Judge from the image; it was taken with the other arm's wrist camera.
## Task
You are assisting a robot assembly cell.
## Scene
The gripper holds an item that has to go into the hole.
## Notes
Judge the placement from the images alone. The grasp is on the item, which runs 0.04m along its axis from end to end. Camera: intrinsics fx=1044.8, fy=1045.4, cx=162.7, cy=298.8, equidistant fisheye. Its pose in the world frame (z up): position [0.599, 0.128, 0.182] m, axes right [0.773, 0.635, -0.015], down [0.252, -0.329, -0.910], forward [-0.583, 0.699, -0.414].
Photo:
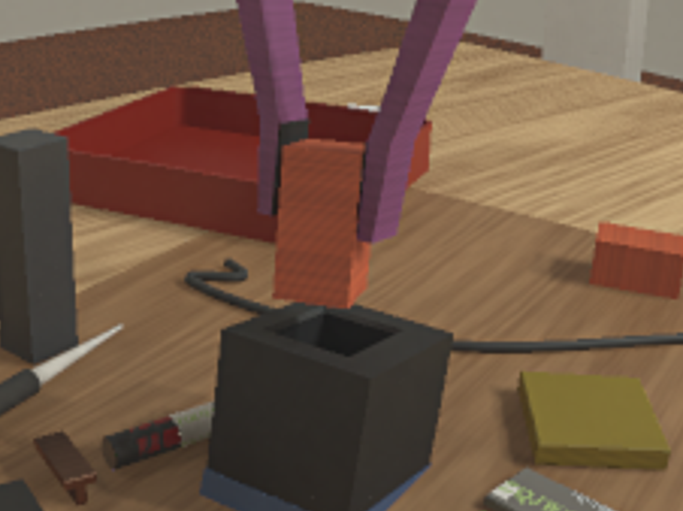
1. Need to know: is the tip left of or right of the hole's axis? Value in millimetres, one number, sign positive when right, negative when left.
-5
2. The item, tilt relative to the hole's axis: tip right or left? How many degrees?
right, 2°
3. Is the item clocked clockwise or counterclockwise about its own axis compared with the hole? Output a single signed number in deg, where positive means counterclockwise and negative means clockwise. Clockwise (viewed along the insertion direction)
17
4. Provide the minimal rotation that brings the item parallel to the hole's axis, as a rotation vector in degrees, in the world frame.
[1, 3, 0]
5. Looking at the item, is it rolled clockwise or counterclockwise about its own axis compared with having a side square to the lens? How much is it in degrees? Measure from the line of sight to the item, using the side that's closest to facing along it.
clockwise, 12°
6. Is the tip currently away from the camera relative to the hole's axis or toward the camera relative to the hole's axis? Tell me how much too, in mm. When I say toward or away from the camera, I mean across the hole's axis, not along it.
Can't tell exactly from this view: probably between 10 mm toward and 2 mm away. A closer look or another angle would help.
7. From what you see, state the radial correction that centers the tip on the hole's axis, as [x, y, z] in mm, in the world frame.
[2.8, 5.7, -0.8]
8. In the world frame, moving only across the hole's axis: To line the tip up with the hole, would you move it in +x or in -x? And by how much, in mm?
+x, 3 mm
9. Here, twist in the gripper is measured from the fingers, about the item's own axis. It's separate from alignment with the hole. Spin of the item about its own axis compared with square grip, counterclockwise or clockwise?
counterclockwise
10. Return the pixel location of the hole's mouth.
[335, 329]
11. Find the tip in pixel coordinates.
[321, 293]
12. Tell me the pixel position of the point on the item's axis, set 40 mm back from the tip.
[332, 147]
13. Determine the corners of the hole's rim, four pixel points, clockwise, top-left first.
[269, 329], [324, 307], [397, 329], [346, 354]
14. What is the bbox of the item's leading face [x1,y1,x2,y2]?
[272, 278, 366, 309]
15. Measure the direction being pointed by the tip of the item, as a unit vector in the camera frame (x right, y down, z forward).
[-0.05, 0.97, 0.26]
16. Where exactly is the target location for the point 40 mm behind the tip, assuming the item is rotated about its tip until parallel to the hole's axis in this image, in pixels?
[338, 149]
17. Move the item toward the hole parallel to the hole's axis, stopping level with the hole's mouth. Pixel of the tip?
[316, 331]
